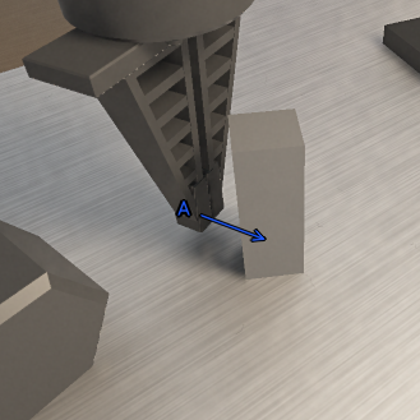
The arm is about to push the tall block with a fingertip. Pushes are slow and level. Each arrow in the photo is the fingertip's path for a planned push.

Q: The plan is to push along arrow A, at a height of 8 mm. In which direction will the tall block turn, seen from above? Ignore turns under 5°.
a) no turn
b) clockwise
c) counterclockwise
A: b
